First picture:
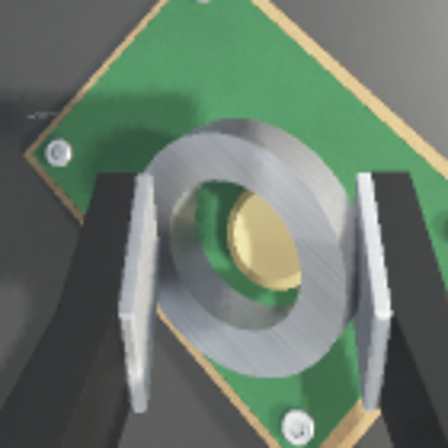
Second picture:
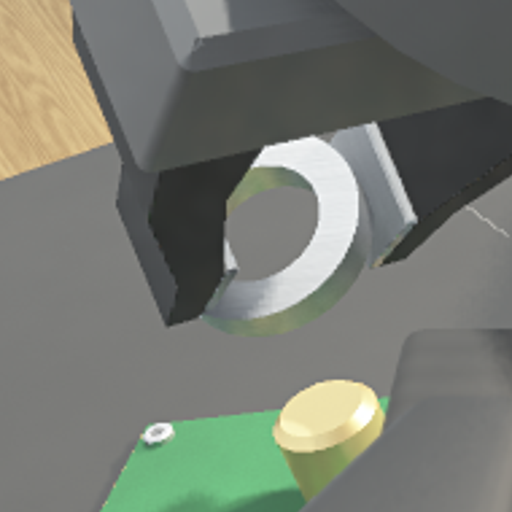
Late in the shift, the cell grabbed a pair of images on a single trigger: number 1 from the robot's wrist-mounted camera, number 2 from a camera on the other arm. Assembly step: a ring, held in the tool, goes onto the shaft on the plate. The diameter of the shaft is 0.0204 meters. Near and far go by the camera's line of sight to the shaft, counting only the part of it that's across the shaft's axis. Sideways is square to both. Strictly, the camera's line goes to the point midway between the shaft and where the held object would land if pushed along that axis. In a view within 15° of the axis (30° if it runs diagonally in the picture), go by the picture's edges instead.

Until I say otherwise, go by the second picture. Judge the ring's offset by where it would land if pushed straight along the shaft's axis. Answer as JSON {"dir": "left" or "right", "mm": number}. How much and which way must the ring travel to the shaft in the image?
{"dir": "left", "mm": 4.6}

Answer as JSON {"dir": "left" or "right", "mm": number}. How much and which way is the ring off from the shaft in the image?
{"dir": "right", "mm": 4.6}

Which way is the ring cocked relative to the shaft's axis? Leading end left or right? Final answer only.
Right

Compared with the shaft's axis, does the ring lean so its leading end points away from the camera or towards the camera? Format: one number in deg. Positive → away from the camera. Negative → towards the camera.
26

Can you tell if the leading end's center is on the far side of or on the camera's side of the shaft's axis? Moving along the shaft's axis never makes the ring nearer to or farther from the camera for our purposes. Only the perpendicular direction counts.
Far side

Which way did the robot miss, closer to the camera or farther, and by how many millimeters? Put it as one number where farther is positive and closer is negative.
+3.2 mm
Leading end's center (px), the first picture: (256, 233)
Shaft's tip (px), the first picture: (275, 233)
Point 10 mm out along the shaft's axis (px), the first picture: (262, 236)
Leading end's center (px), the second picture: (274, 242)
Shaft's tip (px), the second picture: (321, 407)
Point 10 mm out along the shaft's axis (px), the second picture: (302, 366)
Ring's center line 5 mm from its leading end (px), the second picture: (262, 228)
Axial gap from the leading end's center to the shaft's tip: 34.0 mm
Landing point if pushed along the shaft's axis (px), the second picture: (339, 389)
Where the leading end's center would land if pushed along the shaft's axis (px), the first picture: (301, 222)

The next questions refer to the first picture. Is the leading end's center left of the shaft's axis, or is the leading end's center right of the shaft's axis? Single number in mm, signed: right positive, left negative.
5.3

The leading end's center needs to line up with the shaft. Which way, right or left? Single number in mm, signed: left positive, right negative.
5.3
